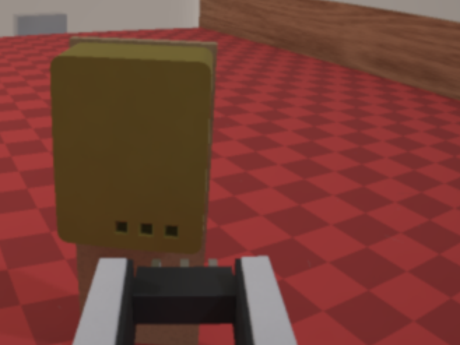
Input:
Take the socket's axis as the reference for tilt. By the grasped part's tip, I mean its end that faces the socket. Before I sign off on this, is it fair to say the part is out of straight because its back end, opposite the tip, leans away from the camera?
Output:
No

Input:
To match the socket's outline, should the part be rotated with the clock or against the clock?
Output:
with

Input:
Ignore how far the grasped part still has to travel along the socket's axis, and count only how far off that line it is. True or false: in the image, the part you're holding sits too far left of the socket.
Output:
False

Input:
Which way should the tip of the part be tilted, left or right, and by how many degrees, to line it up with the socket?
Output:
Right, 3 degrees

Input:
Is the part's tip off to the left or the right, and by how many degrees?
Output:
The left, 3°

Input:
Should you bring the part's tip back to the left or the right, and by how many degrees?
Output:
The right, 3°
